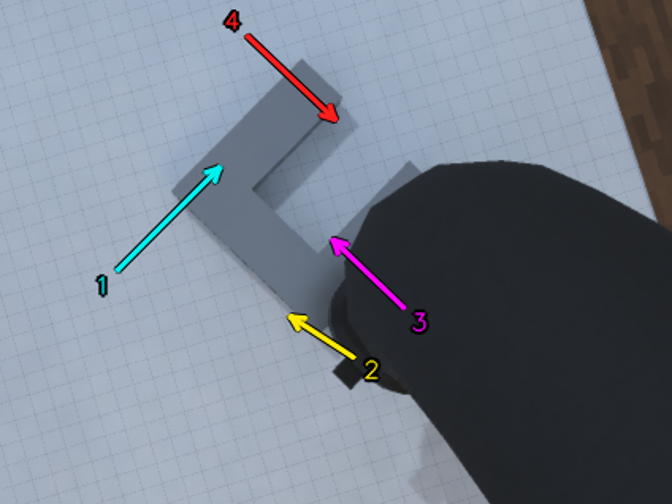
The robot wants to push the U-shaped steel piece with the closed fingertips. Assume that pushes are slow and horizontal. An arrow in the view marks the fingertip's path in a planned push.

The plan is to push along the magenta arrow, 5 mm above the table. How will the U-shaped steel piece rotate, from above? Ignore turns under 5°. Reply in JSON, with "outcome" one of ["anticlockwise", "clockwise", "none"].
{"outcome": "none"}
